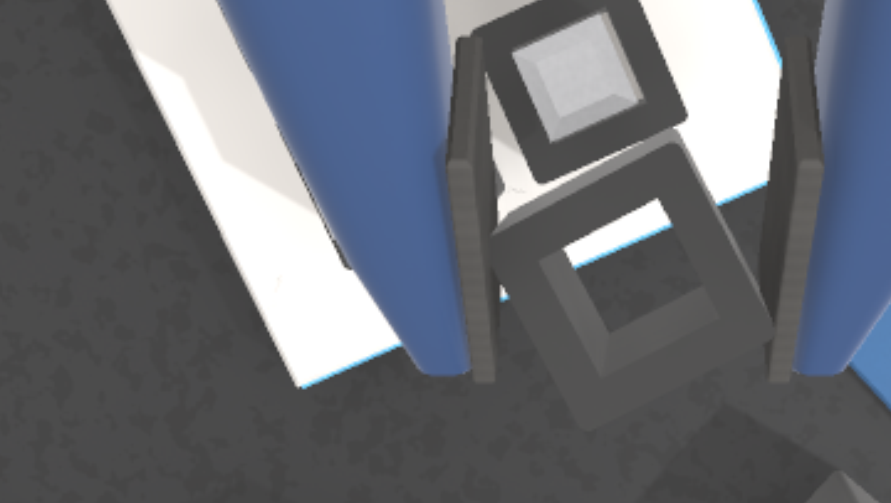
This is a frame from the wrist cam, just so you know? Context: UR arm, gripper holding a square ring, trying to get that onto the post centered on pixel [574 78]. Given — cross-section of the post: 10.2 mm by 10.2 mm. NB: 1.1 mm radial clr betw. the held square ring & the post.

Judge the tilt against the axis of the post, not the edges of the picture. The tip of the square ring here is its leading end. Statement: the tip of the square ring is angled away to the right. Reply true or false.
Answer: true
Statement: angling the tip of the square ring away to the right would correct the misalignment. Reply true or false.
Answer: false
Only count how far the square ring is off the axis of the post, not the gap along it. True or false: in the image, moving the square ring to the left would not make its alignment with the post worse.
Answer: True
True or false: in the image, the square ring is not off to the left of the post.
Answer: True
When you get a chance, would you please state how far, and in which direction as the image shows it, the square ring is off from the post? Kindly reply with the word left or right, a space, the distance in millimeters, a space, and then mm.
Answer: right 6.2 mm
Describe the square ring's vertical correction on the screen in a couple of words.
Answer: Move it up
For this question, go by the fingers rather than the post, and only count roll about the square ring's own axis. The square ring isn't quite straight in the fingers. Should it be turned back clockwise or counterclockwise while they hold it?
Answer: It should be turned back clockwise, 27.9 degrees.
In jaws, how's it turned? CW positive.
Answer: -27.9°
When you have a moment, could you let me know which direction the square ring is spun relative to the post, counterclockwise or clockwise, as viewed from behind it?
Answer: Counterclockwise
